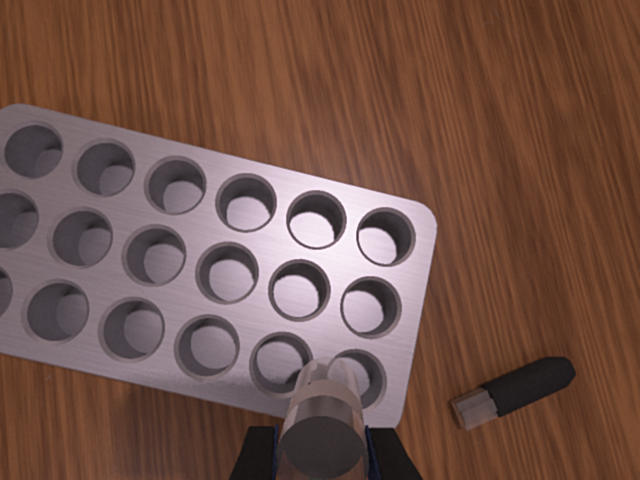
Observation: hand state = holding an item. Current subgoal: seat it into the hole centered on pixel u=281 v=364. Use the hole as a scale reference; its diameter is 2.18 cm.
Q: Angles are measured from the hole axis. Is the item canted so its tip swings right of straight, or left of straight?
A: Right
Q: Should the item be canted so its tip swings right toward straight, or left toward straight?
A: Left
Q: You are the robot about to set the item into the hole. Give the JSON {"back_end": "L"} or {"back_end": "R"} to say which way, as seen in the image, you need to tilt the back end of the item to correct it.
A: {"back_end": "R"}
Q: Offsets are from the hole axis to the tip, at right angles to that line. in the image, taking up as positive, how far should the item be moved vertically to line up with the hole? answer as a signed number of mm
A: +4.9 mm
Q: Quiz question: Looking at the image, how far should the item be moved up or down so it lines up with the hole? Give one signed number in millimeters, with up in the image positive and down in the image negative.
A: +4.9 mm
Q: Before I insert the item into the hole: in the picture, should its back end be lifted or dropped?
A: Lifted
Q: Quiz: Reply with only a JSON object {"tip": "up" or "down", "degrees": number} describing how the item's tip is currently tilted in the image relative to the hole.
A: {"tip": "up", "degrees": 9}
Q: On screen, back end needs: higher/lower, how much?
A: Higher, 9°
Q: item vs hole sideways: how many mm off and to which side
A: 15.8 mm, right
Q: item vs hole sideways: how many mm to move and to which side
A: 15.8 mm, left
